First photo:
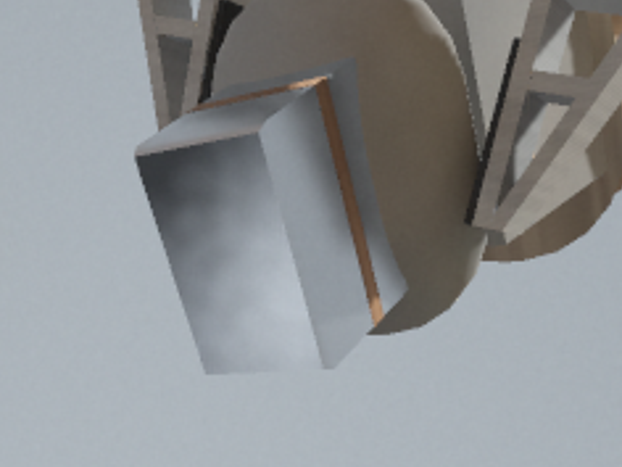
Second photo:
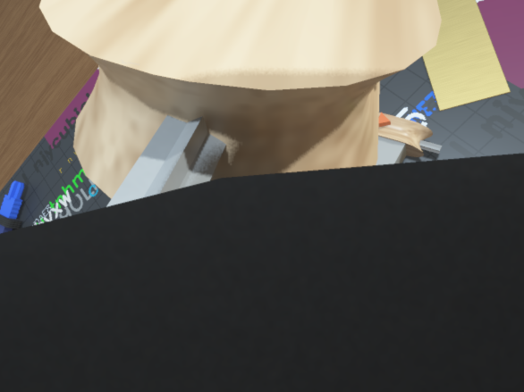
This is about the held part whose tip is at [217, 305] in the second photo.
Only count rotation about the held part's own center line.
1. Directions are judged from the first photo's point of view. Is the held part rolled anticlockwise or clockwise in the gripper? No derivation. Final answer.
Anticlockwise
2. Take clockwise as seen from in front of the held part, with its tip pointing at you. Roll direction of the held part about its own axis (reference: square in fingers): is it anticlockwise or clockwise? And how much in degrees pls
Anticlockwise, 19 degrees
